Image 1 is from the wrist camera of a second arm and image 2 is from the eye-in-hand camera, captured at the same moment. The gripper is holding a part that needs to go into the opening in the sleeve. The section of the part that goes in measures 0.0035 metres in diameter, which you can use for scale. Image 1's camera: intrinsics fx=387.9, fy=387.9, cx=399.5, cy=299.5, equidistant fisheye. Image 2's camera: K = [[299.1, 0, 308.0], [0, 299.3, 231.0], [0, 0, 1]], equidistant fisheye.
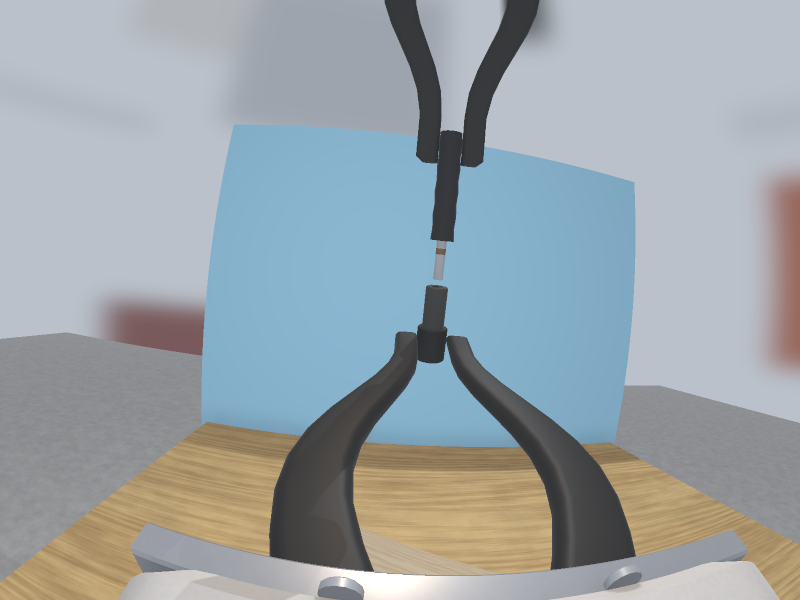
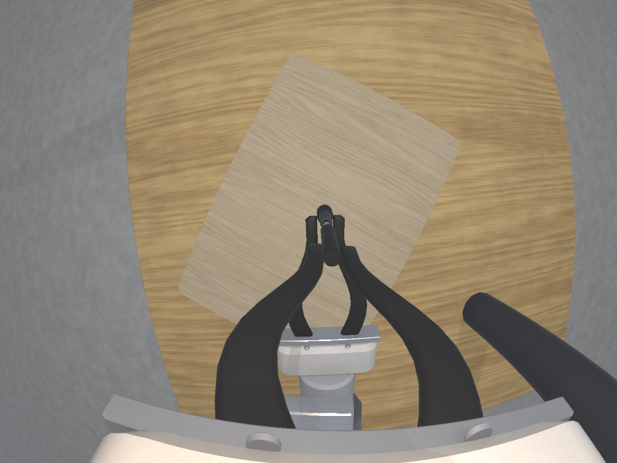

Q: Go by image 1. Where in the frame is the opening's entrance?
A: (437, 286)
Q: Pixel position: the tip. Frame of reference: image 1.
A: (437, 279)
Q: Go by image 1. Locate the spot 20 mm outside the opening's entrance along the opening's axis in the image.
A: (442, 231)
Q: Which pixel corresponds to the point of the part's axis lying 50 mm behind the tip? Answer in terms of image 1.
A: (451, 141)
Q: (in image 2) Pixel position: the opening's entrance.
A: (326, 223)
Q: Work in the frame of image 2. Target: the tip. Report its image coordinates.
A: (326, 224)
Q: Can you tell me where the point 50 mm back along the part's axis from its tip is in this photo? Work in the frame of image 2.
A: (331, 256)
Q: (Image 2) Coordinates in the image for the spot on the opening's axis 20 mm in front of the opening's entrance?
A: (328, 233)
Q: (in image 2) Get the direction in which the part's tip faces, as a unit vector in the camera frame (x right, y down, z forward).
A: [0.01, -0.31, 0.95]
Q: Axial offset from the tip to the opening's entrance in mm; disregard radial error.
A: 3 mm
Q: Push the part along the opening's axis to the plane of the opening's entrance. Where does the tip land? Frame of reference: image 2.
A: (326, 223)
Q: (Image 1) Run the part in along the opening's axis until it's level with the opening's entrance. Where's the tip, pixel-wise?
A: (437, 286)
